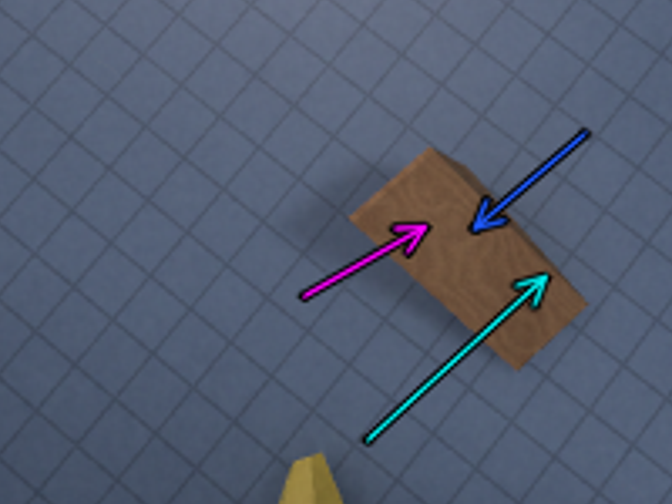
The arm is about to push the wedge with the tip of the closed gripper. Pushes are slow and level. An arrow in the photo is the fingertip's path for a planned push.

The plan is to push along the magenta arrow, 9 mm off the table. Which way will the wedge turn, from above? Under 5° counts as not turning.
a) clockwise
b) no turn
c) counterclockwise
a
